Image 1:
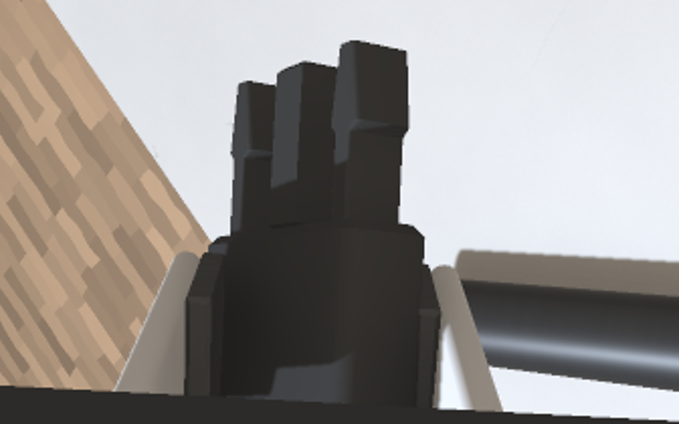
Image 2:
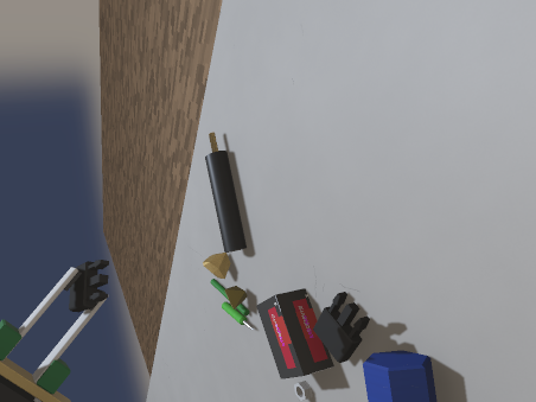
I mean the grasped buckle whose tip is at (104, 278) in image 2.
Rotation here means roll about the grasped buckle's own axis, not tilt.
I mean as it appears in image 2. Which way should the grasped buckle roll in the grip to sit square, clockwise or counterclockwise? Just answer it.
Clockwise
